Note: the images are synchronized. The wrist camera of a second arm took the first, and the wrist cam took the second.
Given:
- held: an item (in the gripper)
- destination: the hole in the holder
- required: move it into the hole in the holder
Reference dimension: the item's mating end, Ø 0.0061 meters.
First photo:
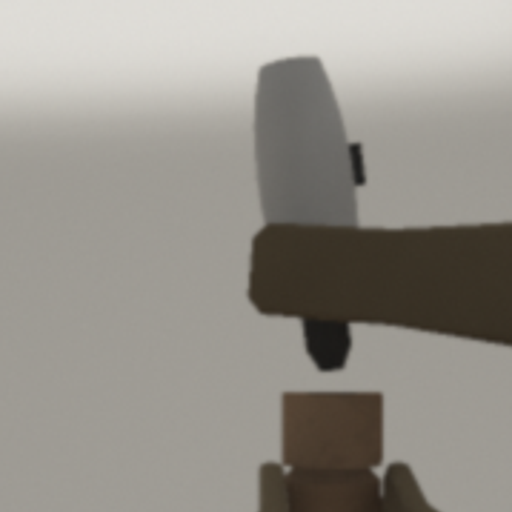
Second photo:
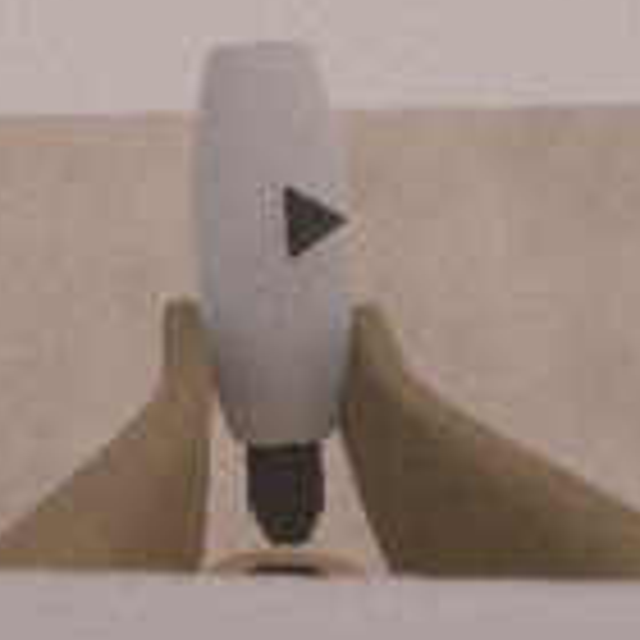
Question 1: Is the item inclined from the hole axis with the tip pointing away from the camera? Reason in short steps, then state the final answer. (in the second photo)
If it were straight, the item would be seen about 72° from end-on
It's seen about 79° from end-on
Its rear end leans 79 - 72 = 7° away from the camera, so its tip points towards the camera
=> no

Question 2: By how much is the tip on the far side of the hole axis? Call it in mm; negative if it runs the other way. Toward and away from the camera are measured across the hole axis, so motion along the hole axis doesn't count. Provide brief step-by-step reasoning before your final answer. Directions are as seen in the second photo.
The second photo: tip at [289, 542], hole at [289, 577]
The first photo: tip at [332, 370], hole at [332, 392]
Let g be the gap along the axis, d the offset away from the second photo's camera, and s the offset to the right in the second photo
s ≈ -0.1 mm
In the second photo it looks 2.8 mm out along the axis: 0.94 g + 0.33 d = 2.8
In the first photo it looks -0.1 mm across the axis (right is positive): -0.92 d + 0.38 s = -0.1
Solving: g = 3.0 mm, d = 0.1 mm
=> 0.1

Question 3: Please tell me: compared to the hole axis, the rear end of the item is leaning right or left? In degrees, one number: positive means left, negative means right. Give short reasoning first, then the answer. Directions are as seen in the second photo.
Tip at [289, 542]
30 mm back along its center line: [266, 162]
If it were straight, that would be at [303, 164]
The difference has a component of 37.5 px left
At about 13.09 px/mm, that's 37.5 / 13.09 = 2.9 mm
Its rear end leans asin(2.9 / 30) = 6° that way, so its tip points right
=> 6
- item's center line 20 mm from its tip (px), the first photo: [310, 216]
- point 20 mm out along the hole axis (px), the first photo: [333, 238]
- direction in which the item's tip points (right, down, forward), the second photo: [0.07, 0.99, 0.09]
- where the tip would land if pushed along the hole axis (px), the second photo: [287, 577]
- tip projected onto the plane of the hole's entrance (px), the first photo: [332, 392]
